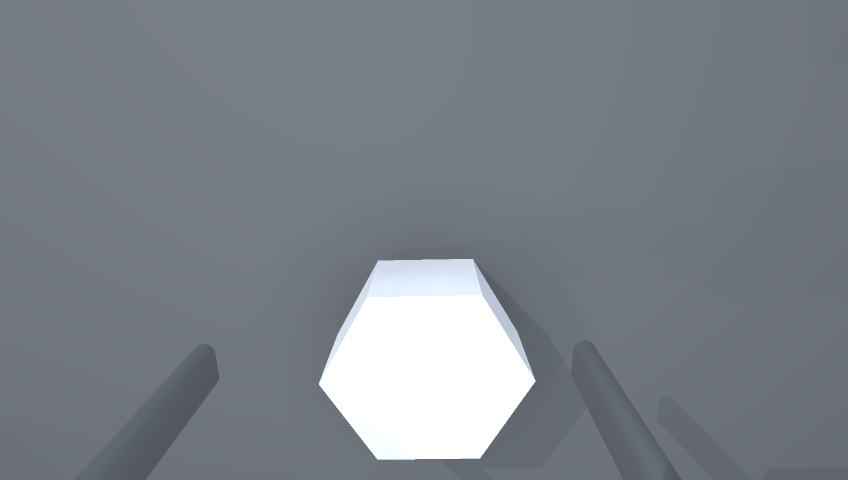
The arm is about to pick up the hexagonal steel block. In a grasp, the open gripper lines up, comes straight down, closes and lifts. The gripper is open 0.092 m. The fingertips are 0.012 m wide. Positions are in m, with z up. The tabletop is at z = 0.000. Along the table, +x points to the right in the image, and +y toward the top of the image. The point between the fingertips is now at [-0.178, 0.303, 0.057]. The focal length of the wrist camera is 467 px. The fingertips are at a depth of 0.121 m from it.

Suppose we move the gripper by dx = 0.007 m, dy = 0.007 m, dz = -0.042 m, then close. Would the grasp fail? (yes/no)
yes
